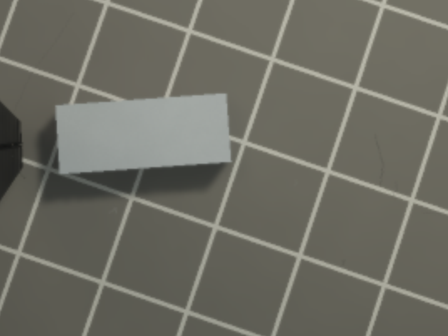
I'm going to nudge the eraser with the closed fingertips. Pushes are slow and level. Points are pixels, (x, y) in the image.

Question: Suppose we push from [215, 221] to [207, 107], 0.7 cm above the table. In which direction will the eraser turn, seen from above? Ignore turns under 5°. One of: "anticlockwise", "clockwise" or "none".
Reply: anticlockwise
